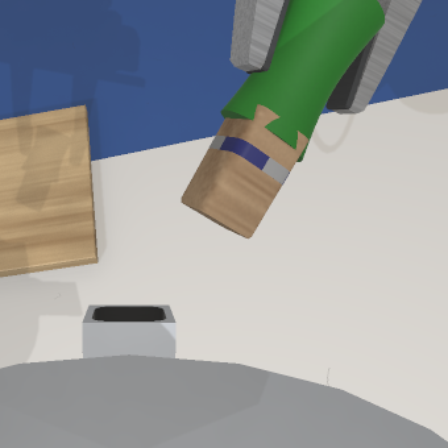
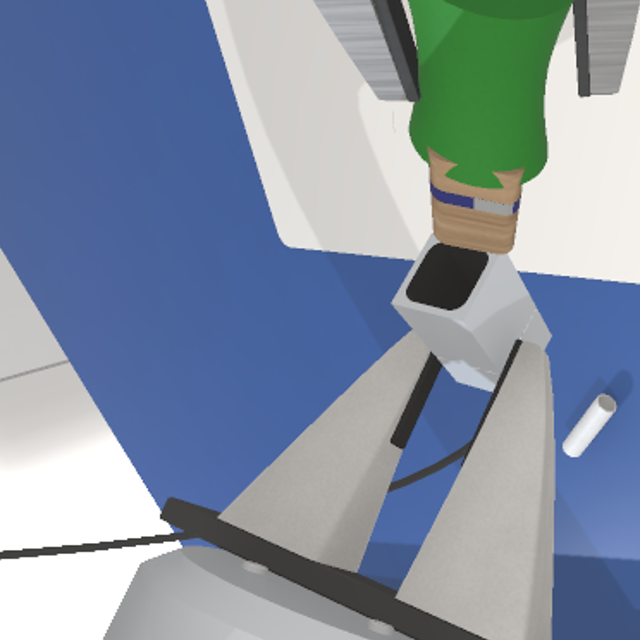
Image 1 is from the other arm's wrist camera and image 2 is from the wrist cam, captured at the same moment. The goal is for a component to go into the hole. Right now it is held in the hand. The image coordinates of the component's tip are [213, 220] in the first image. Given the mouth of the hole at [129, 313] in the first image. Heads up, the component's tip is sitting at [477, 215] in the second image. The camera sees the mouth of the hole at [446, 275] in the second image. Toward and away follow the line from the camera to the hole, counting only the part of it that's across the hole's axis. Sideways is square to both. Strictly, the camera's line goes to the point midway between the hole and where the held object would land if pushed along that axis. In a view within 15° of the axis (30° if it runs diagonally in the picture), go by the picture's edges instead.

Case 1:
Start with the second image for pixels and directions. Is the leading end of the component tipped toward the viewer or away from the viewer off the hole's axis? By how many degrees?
Away, 24 degrees
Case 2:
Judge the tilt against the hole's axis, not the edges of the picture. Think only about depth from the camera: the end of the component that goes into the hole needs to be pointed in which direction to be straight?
Toward the camera
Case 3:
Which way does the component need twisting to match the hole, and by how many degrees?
Clockwise, 19°
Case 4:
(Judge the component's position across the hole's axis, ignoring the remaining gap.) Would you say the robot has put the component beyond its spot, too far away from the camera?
No
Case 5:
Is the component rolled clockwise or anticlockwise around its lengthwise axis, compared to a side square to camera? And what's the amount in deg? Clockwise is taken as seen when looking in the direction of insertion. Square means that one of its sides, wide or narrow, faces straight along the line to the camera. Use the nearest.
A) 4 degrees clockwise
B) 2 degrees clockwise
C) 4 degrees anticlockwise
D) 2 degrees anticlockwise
A
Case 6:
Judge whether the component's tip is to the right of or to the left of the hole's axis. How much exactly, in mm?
Right, 11 mm
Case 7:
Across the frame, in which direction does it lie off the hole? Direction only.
right
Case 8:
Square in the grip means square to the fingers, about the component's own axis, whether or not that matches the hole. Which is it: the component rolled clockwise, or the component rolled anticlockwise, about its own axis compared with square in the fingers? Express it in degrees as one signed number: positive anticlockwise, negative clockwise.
-6
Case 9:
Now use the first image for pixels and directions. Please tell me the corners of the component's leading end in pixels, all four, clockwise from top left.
[177, 200], [202, 211], [251, 240], [223, 227]
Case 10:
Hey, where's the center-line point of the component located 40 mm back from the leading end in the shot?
[322, 31]
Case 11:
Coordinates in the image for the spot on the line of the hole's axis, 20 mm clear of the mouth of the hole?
[129, 218]
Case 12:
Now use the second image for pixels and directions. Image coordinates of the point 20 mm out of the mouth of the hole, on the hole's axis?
[395, 200]
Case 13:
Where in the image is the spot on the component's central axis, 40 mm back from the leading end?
[485, 8]
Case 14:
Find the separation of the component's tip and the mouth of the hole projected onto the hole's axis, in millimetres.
20 mm
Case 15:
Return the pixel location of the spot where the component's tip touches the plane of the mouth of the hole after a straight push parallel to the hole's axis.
[518, 289]
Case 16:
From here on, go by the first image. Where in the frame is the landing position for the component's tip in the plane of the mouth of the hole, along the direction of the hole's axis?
[210, 313]
